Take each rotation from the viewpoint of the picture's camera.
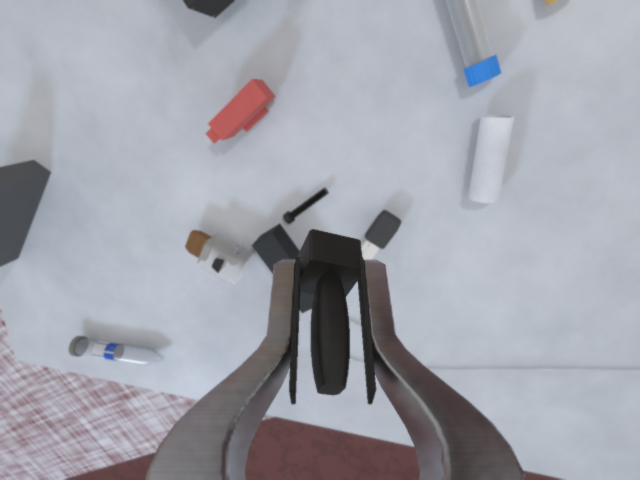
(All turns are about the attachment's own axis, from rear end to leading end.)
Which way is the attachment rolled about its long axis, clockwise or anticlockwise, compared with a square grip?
clockwise
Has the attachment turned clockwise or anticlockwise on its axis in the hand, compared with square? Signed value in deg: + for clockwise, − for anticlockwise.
+19
